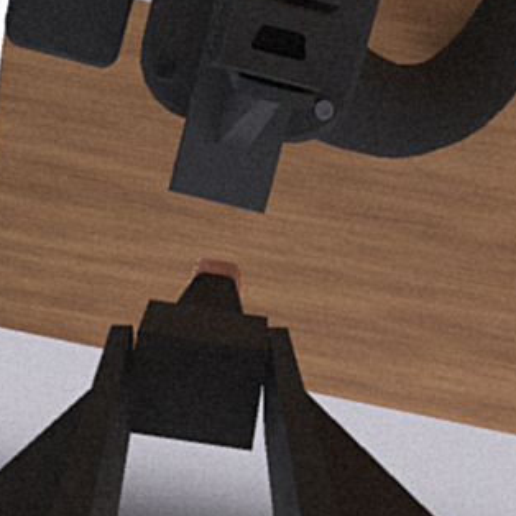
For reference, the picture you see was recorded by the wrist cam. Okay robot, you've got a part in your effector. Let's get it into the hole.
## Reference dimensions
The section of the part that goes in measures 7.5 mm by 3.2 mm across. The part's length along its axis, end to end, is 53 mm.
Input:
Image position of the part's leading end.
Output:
(217, 270)
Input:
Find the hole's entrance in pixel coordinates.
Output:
(280, 42)
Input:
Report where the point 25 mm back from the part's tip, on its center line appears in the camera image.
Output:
(208, 316)
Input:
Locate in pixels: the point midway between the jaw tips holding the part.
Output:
(198, 365)
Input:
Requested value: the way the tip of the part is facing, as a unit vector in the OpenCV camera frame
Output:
[0.02, -0.17, 0.99]
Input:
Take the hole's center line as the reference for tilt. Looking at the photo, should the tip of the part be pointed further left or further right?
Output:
It should be pointed further left.
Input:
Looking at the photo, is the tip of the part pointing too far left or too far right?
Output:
It's pointing too far right.
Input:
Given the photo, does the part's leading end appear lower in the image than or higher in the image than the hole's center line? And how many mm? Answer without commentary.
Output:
33.4 mm lower
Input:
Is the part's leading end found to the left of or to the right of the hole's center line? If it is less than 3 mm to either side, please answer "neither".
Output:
left
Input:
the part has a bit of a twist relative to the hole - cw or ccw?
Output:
ccw
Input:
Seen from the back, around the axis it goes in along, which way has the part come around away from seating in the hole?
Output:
Counterclockwise
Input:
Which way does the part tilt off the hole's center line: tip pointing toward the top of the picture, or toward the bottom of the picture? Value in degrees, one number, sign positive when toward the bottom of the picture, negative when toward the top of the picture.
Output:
+1
